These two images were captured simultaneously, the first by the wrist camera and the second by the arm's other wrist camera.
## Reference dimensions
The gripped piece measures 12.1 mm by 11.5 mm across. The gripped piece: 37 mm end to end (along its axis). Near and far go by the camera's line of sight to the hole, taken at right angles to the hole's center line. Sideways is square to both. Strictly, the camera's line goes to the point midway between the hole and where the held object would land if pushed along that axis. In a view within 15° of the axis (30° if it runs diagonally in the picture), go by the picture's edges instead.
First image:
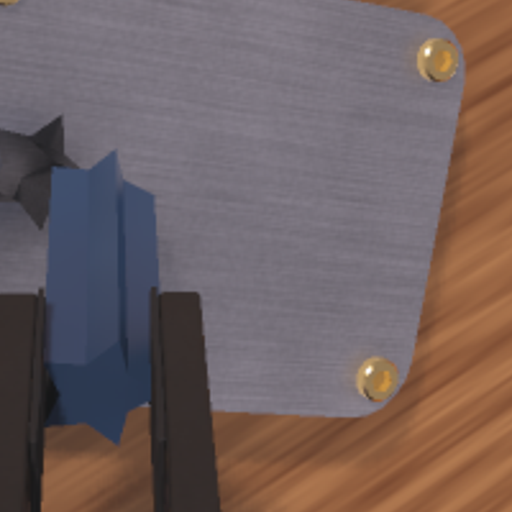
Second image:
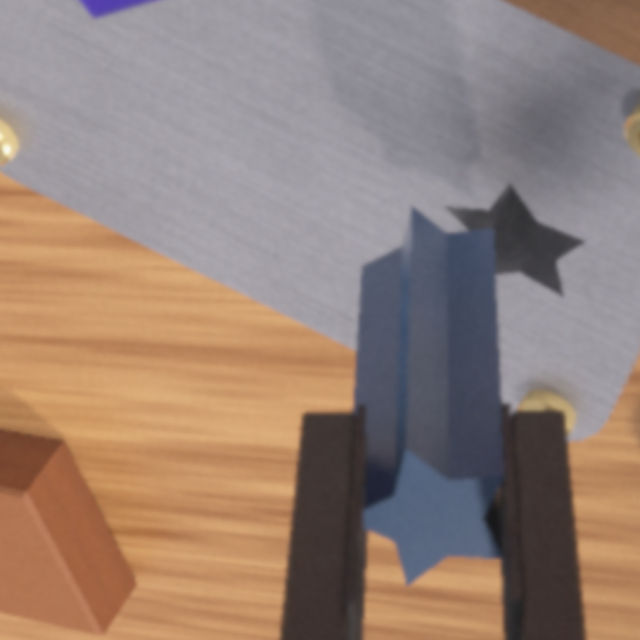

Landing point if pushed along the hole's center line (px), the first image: (71, 183)

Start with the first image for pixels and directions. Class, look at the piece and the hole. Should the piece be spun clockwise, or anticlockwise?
clockwise

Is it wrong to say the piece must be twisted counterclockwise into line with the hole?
Yes
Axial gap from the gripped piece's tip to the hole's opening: 7 mm

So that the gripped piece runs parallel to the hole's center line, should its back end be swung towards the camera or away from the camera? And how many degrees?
14° away
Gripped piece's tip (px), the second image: (434, 266)
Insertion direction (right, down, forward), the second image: [0.38, -0.62, 0.69]
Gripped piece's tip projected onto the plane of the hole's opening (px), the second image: (469, 210)
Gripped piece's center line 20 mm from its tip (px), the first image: (98, 294)
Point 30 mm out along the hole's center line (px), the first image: (150, 222)
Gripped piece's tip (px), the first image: (98, 195)
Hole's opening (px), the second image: (516, 241)
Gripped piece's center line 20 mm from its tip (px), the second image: (434, 391)

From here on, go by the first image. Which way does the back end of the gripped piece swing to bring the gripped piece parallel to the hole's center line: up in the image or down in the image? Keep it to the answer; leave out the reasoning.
Up

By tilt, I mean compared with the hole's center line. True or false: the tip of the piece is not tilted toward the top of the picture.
False
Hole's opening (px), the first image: (34, 170)
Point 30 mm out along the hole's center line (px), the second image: (368, 491)
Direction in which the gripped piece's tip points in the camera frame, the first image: [-0.06, -0.42, 0.91]

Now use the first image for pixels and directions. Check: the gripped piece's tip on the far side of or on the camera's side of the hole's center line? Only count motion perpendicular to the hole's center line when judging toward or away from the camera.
Far side

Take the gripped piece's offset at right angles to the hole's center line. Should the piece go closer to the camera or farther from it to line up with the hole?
Closer
